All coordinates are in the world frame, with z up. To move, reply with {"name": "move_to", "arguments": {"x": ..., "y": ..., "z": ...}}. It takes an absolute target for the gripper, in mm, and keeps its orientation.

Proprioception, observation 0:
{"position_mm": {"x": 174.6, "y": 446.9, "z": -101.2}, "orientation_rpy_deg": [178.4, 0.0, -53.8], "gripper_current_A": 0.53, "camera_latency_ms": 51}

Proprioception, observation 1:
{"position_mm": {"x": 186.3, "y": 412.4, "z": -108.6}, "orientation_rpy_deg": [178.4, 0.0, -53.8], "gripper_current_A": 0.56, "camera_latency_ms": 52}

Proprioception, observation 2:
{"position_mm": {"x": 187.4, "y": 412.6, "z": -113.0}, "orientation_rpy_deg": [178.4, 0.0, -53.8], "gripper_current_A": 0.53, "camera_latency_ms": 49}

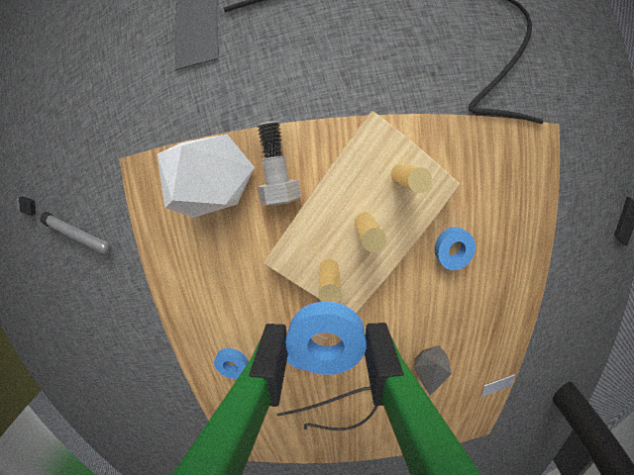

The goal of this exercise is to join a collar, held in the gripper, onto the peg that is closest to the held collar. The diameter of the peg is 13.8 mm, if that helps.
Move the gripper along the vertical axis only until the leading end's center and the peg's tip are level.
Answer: {"name": "move_to", "arguments": {"x": 187.4, "y": 412.6, "z": -156.5}}
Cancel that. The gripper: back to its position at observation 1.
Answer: {"name": "move_to", "arguments": {"x": 186.3, "y": 412.4, "z": -108.6}}
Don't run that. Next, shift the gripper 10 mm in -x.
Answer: {"name": "move_to", "arguments": {"x": 177.4, "y": 412.6, "z": -113.0}}
